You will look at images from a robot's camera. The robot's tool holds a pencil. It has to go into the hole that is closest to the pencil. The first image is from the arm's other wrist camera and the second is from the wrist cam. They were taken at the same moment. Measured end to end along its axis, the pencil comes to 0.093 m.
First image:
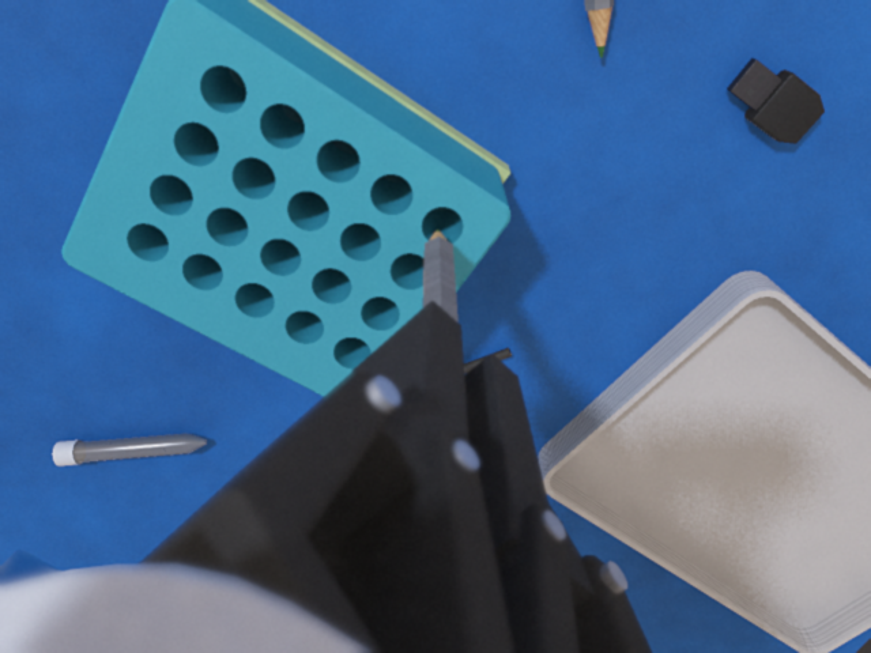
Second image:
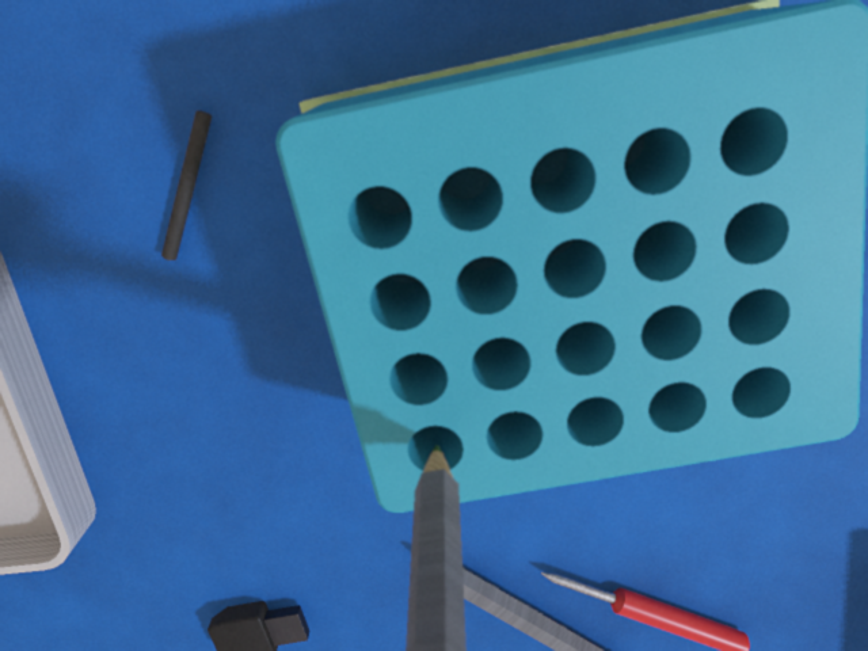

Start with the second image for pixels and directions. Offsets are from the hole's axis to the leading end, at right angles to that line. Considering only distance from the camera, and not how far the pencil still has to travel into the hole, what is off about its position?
It is too close to the camera
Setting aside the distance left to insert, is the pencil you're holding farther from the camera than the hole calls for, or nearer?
Nearer
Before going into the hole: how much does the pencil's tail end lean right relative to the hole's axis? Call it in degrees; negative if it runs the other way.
0
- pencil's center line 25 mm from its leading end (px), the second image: (436, 518)
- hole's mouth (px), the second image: (435, 449)
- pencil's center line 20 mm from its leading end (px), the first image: (438, 258)
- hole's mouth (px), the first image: (442, 226)
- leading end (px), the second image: (436, 447)
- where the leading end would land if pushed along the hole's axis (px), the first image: (437, 229)
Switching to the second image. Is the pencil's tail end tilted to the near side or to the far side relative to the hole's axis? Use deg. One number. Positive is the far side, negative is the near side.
0
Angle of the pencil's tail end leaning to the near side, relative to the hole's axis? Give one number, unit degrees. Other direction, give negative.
0
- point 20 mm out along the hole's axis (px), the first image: (443, 253)
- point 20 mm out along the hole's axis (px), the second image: (435, 504)
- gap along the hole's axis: 1.4 mm
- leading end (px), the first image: (437, 231)
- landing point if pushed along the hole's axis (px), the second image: (436, 443)
